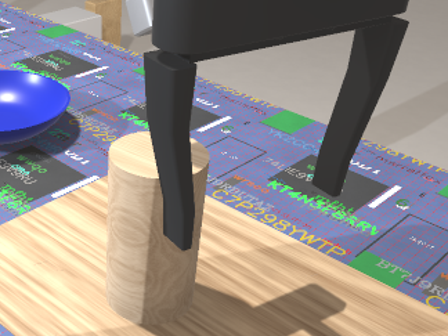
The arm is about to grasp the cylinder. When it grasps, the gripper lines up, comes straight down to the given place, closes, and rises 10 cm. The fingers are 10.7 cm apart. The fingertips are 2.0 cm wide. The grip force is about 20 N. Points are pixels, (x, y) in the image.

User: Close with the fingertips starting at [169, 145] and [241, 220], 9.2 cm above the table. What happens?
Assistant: It slips out as the fingers close.
